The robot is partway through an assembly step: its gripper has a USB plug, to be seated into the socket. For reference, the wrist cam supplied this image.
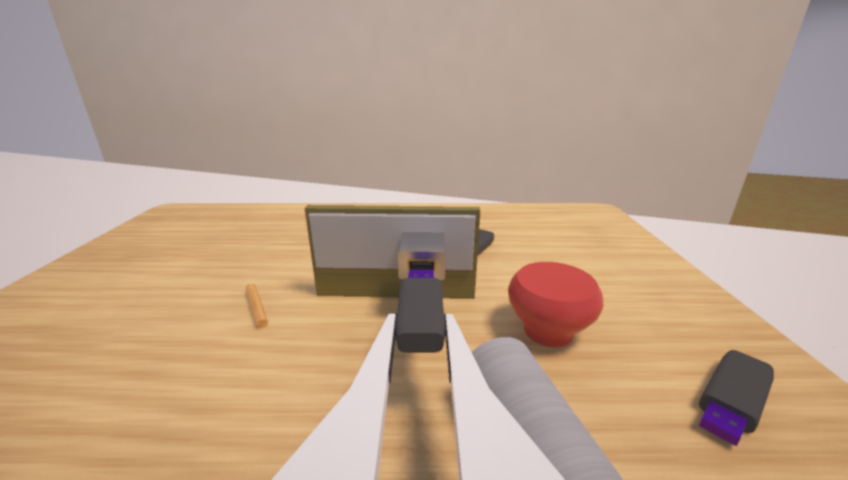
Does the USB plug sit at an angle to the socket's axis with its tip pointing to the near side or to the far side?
far side
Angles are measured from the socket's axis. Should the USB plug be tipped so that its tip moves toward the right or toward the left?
Its tip should move toward the right.
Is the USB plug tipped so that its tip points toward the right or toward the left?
Its tip points toward the left.
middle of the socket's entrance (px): (421, 265)
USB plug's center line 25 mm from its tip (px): (420, 302)
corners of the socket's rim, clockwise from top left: (408, 260), (434, 261), (434, 270), (408, 270)
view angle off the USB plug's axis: 28 deg
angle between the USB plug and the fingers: 0 deg
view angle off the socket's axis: 29 deg
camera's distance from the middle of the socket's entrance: 19.1 cm
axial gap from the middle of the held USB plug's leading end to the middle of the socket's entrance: 8 mm
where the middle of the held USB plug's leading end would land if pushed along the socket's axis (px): (421, 265)
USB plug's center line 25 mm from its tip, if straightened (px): (418, 304)
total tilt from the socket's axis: 3 deg
